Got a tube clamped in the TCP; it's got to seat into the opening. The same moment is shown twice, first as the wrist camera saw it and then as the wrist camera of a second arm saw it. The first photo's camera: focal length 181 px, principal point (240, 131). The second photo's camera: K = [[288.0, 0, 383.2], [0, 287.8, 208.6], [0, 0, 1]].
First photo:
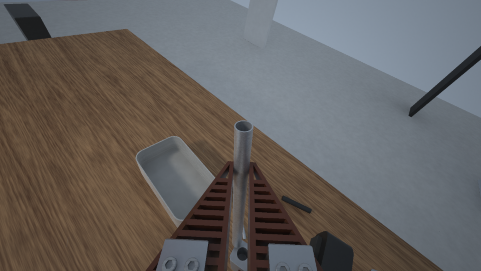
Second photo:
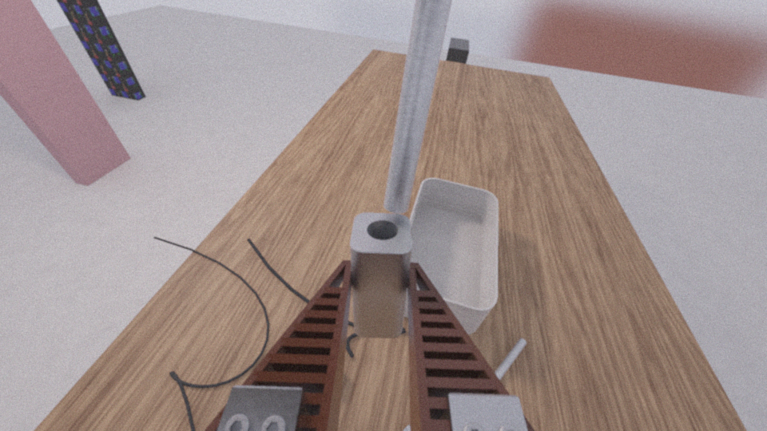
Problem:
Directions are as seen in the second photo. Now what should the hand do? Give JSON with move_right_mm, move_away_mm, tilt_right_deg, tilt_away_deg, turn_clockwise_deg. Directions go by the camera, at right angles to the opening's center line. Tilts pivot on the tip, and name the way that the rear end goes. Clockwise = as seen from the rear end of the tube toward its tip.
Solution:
{"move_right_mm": -4.5, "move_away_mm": -10.1, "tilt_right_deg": -5, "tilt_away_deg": -2, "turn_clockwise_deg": 0}
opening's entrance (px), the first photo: (242, 253)
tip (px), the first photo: (236, 242)
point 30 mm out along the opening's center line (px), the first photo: (243, 246)
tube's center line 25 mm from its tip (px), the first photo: (237, 232)
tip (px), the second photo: (395, 206)
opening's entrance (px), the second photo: (382, 229)
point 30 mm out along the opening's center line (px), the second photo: (385, 154)
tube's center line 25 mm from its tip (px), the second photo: (407, 145)
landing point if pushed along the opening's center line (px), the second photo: (395, 214)
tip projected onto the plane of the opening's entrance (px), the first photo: (236, 243)
